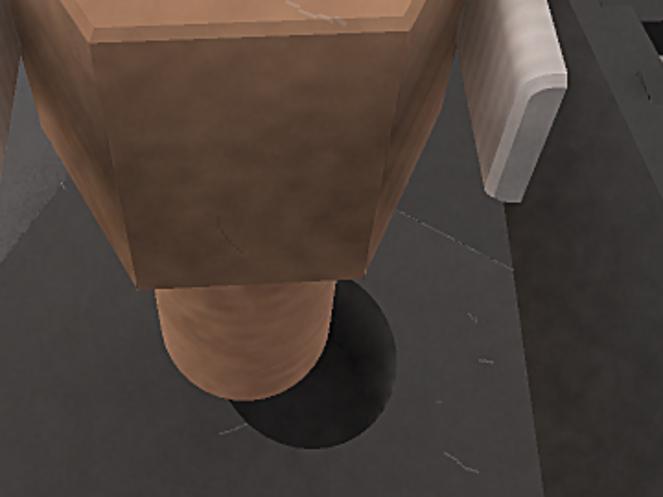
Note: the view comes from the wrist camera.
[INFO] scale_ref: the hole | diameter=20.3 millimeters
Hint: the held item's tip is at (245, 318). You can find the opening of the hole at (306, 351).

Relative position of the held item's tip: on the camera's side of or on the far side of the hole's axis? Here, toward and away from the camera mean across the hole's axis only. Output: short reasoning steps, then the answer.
Leading end at (245, 318), hole at (306, 351)
Gap along the axis ≈ 9.6 mm
Pushed straight in, it lands at (237, 352)
Its miss has a component of 24.4 px towards the camera
Scale that way ≈ 9.02 px/mm
Offset = 24.4 / 9.02 = 2.7 mm
So: Camera's side

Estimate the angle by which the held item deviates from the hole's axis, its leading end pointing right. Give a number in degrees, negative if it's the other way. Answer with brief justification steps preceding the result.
Leading end at (245, 318)
30 mm back along its center line: (243, 169)
If it were straight, that would be at (280, 173)
The difference has a component of 35.5 px left
At about 12.37 px/mm, that's 35.5 / 12.37 = 2.9 mm
Its upper end leans asin(2.9 / 30) = 6° that way, so its leading end points right
So: 6
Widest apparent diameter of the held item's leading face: 142 px
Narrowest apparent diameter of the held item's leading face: 138 px
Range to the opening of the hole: 12.1 cm
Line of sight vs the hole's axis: 22°
